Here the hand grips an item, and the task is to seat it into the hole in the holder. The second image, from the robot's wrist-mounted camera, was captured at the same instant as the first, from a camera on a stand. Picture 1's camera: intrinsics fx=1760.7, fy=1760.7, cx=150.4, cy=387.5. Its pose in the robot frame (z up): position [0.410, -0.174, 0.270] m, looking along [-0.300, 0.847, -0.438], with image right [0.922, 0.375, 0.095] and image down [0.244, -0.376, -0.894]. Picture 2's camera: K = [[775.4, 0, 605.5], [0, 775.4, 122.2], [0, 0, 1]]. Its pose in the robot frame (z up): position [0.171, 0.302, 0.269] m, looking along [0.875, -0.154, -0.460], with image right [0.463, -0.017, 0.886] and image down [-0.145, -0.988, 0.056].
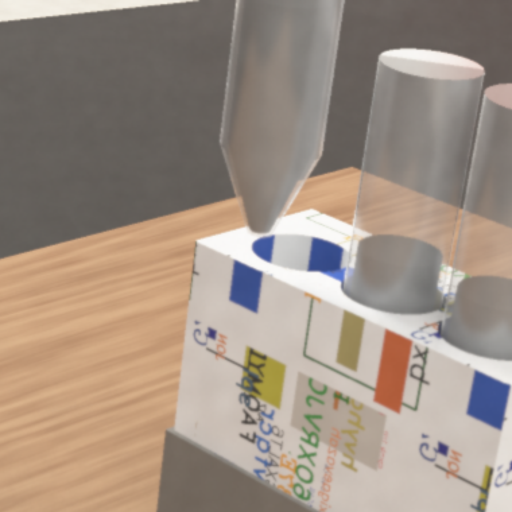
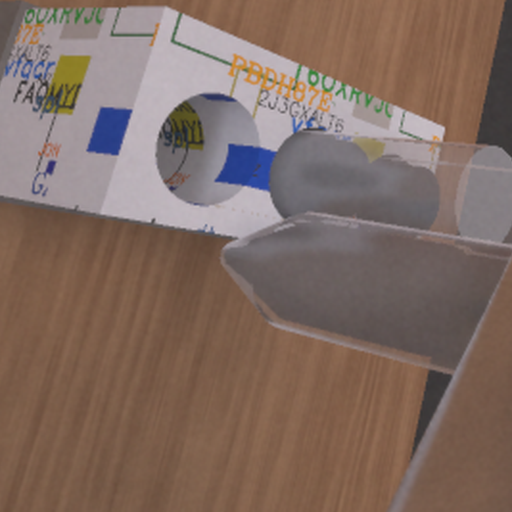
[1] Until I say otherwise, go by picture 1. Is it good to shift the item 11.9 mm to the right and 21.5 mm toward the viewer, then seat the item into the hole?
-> No. That move goes the wrong way. Move the item 11.9 mm to the right and 21.5 mm away from the viewer. Then push it straight in.
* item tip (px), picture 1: (259, 232)
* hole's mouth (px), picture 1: (301, 252)
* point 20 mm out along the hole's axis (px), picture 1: (311, 184)
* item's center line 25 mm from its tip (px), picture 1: (271, 142)
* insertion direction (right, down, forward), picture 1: [-0.09, 0.89, 0.44]
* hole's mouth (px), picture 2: (211, 149)
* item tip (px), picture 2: (232, 255)
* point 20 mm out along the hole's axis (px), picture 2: (266, 155)
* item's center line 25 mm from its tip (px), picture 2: (306, 271)
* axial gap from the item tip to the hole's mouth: 12.2 mm
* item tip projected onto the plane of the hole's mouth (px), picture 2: (199, 248)
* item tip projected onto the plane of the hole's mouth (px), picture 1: (253, 275)
